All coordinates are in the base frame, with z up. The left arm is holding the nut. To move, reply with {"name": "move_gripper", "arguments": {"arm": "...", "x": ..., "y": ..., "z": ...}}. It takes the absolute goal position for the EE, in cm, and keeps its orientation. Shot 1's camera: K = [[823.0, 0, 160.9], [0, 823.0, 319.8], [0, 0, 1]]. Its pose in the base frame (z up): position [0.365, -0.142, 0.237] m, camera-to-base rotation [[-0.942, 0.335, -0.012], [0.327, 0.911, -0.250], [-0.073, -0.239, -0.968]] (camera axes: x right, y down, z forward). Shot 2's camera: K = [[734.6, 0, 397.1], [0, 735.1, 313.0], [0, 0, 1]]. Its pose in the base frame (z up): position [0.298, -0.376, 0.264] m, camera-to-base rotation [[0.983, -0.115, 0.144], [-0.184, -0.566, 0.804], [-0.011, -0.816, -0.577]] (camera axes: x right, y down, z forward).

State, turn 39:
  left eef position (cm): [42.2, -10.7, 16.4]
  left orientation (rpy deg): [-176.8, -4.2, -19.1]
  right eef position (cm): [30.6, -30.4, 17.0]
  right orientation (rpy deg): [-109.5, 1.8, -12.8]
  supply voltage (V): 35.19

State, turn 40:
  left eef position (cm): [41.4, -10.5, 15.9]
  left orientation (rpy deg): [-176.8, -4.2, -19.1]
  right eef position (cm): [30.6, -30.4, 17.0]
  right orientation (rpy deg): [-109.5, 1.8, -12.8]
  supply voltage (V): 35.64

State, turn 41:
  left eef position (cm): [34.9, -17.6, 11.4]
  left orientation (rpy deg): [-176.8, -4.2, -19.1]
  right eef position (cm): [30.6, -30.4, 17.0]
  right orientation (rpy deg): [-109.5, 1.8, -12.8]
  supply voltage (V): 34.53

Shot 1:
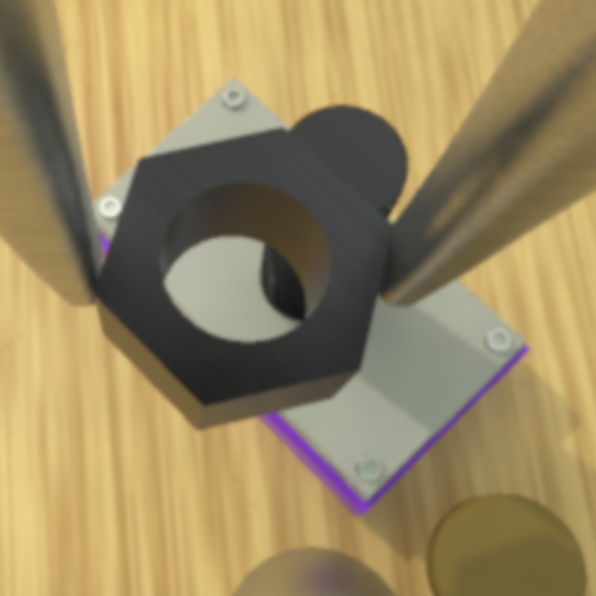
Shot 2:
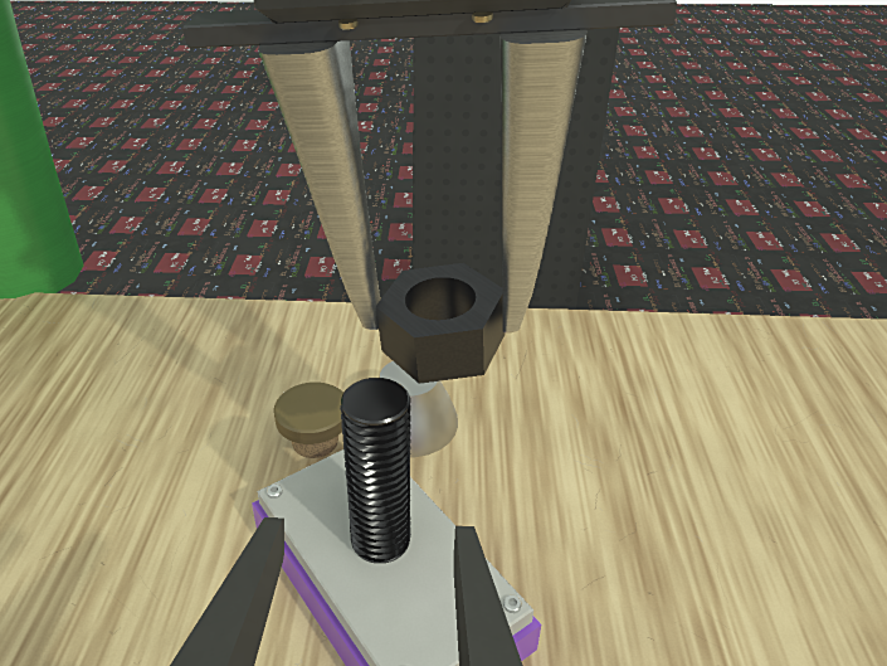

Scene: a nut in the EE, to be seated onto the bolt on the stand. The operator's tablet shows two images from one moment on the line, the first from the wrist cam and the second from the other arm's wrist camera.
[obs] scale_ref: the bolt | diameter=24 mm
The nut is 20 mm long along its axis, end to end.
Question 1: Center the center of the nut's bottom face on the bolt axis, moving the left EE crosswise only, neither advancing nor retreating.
{"name": "move_gripper", "arguments": {"arm": "left", "x": 32.1, "y": -19.5, "z": 11.4}}

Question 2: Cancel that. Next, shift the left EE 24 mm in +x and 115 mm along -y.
{"name": "move_gripper", "arguments": {"arm": "left", "x": 37.3, "y": -29.1, "z": 11.4}}
